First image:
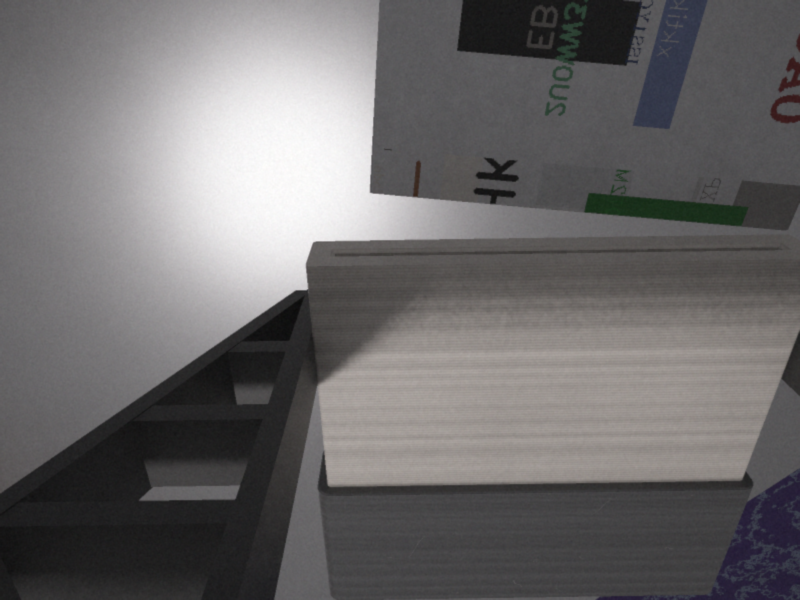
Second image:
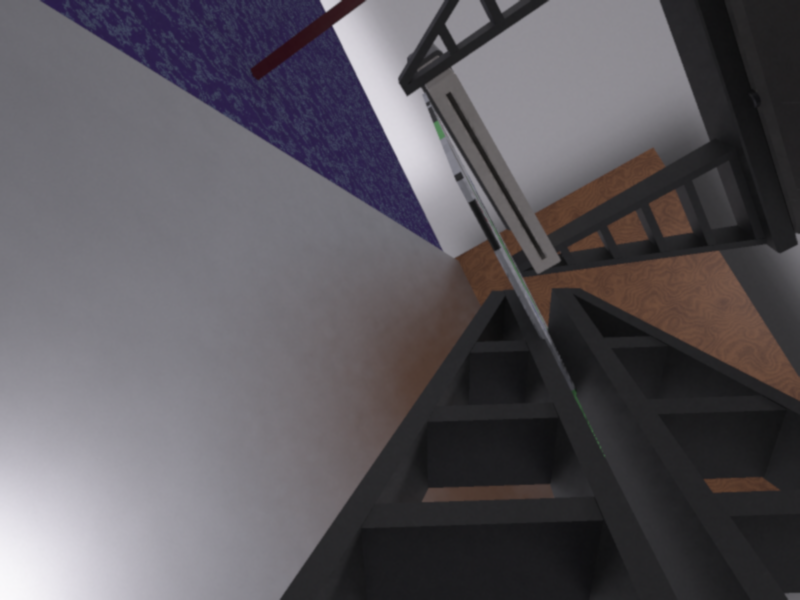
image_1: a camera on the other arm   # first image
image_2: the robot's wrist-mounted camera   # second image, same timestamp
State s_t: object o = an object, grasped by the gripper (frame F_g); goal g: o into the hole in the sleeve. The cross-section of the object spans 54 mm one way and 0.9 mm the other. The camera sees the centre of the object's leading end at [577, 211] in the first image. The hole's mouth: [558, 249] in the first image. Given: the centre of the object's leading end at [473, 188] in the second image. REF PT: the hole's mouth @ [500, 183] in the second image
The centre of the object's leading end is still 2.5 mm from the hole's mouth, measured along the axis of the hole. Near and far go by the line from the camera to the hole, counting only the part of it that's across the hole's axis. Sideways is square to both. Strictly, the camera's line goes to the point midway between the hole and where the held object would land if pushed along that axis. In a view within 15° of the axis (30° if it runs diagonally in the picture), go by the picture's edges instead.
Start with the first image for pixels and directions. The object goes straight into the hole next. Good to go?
Not yet. Tilt the object's tail end 4.8 deg left, pivoting on its leading end. Twist it 3.2 deg counterclockwise, as seen from its tail end. Shift the object 1.5 mm left and 7.4 mm closer to the camera. Then guide it straight in.
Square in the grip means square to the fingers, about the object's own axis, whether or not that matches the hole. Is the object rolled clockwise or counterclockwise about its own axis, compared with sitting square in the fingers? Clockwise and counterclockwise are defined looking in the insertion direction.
Counterclockwise
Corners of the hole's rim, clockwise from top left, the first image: [342, 250], [772, 244], [778, 248], [341, 255]
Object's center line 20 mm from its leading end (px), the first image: [617, 42]
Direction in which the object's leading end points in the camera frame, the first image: [-0.08, 0.88, 0.48]
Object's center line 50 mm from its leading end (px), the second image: [507, 259]
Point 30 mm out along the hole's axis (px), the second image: [529, 227]
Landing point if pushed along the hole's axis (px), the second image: [472, 185]
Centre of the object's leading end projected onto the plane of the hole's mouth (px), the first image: [574, 229]
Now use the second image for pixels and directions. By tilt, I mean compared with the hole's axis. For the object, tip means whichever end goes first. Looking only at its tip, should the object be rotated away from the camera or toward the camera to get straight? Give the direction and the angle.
Toward the camera, 5.1°
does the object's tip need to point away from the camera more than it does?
no
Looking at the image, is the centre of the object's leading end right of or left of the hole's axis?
Left
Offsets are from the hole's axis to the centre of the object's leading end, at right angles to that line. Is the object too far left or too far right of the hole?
left
